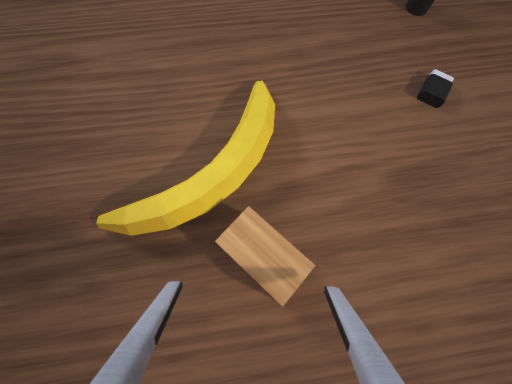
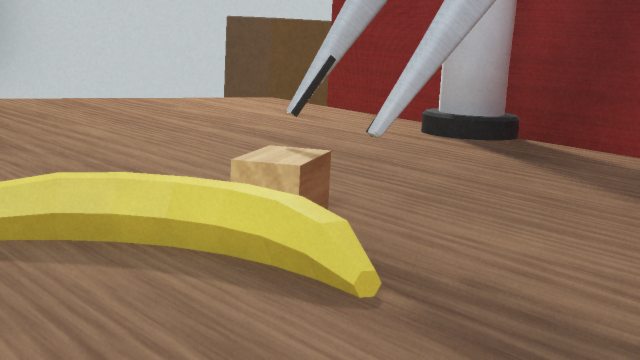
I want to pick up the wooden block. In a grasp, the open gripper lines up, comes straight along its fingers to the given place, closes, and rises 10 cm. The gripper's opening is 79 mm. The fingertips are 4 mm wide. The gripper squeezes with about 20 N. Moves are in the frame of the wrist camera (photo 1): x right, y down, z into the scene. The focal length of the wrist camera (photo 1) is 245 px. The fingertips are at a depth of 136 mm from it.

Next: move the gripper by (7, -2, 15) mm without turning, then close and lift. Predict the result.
The fingers miss it, and close on air.
